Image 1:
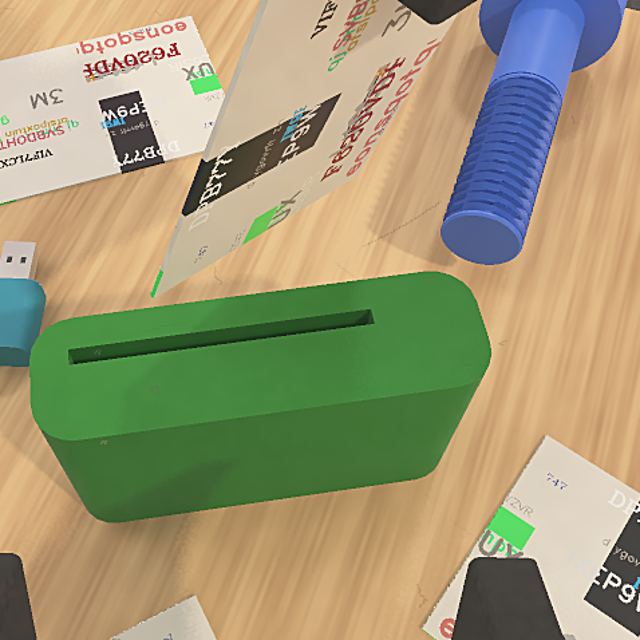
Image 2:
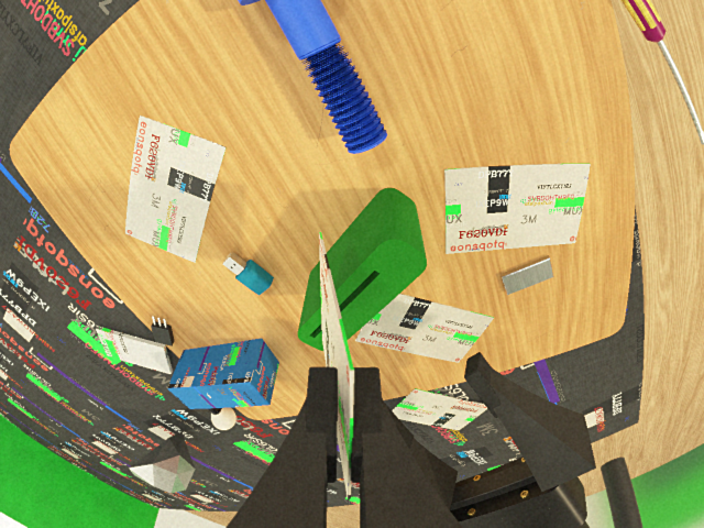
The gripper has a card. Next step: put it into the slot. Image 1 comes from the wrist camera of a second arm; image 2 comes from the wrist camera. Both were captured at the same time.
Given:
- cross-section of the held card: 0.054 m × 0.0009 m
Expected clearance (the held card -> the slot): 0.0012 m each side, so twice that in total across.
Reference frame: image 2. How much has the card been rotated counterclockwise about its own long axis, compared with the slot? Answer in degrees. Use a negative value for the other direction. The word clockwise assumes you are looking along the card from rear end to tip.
34

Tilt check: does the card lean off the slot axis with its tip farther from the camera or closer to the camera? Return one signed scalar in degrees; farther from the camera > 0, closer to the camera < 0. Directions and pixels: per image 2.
15

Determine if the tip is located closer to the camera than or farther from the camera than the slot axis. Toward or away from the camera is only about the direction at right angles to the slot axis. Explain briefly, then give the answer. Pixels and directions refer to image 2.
Image 2: tip at (321, 289), slot at (341, 307)
Image 1: tip at (262, 231), slot at (222, 336)
Let g be the gap along the axis, d the offset away from image 2's camera, and s the offset to the right in image 2
s ≈ -10.1 mm
In image 2 it looks -6.9 mm out along the axis: 0.7 g + 0.71 d + 0.03 s = -6.9
In image 1 it looks 19.0 mm out along the axis: 0.48 g - 0.46 d - 0.74 s = 19.0
Solving: g = 7.8 mm, d = -17.0 mm
Final answer: Closer

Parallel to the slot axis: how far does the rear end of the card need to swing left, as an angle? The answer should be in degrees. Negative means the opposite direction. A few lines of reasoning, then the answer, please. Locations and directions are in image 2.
Tip at (321, 289)
50 mm back along its center line: (334, 362)
If it were straight, that would be at (306, 385)
The difference has a component of 24.7 px right
At about 2.98 px/mm, that's 24.7 / 2.98 = 8.3 mm
Its rear end leans asin(8.3 / 50) = 10° that way, so its tip points left
Final answer: 10

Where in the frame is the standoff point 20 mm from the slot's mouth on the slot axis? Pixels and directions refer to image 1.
(217, 277)

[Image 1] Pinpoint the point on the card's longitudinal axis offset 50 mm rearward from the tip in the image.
(372, 20)

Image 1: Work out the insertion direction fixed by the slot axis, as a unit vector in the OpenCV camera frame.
[0.02, 0.49, 0.87]

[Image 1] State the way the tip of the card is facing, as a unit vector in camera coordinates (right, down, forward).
[-0.28, 0.49, 0.83]

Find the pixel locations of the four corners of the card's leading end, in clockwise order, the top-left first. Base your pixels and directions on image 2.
(319, 235), (321, 234), (324, 337), (322, 337)

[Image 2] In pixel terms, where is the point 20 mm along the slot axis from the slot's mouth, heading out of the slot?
(338, 338)

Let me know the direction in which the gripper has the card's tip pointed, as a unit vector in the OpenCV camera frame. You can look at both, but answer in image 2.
[-0.13, -0.42, 0.90]

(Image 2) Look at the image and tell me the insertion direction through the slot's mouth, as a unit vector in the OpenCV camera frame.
[0.06, -0.63, 0.78]

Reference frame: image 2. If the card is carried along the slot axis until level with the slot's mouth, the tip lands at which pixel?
(323, 278)

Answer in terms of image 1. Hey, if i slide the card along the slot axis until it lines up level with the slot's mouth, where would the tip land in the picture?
(262, 254)

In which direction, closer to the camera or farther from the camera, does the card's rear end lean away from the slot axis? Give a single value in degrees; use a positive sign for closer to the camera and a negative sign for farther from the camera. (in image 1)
0

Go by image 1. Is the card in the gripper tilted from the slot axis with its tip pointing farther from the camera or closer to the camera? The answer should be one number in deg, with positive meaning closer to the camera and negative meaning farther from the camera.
0

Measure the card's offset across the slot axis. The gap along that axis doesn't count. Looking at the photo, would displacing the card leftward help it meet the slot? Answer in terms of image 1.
Yes

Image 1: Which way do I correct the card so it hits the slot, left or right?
left

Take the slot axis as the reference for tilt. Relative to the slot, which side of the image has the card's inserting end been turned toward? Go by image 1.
Left

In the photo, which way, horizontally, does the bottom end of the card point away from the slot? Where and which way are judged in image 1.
Left
